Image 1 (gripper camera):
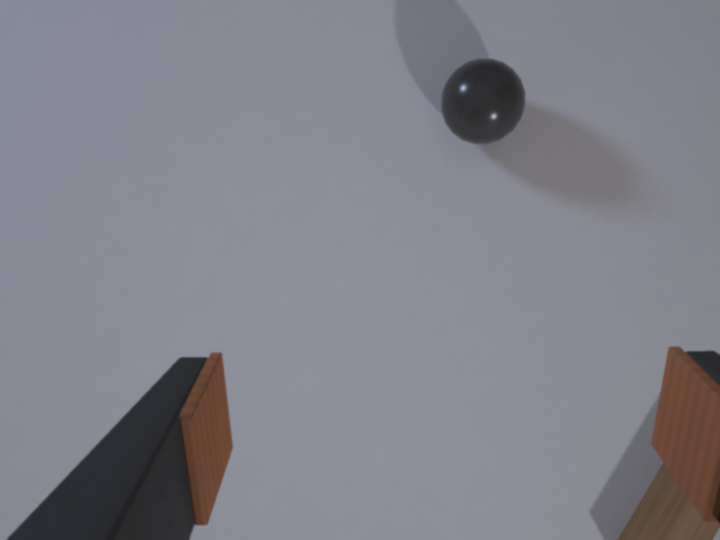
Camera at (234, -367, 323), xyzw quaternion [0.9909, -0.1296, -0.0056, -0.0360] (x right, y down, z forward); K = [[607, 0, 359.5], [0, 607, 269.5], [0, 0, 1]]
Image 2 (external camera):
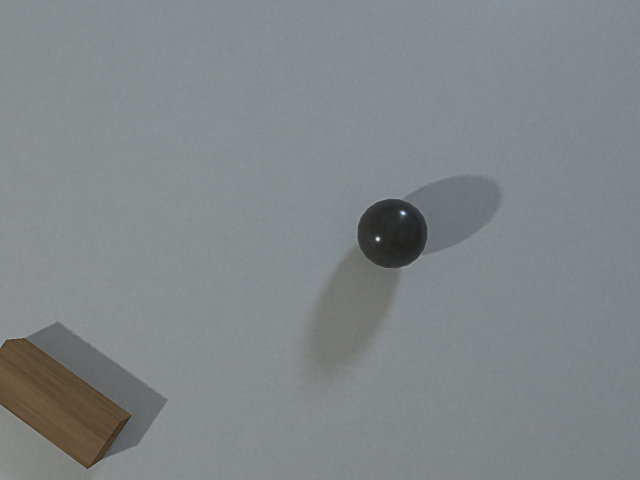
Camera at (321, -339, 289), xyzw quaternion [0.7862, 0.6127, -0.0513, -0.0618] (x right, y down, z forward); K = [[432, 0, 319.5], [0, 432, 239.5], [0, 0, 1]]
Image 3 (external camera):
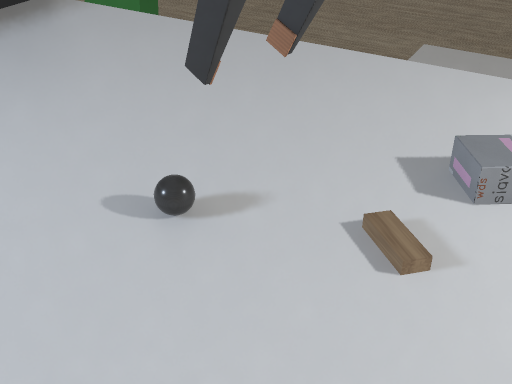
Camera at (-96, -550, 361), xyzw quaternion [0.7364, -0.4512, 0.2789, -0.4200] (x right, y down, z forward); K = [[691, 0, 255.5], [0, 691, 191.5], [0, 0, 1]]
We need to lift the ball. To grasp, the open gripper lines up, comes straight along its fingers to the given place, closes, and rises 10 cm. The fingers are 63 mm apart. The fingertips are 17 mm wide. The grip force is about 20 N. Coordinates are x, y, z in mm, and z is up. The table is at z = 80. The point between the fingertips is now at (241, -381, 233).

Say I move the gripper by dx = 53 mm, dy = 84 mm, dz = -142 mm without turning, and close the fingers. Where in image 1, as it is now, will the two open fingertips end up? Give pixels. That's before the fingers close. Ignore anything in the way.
(394, 101) and (556, 98)

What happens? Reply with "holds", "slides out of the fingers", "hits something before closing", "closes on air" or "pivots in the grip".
holds
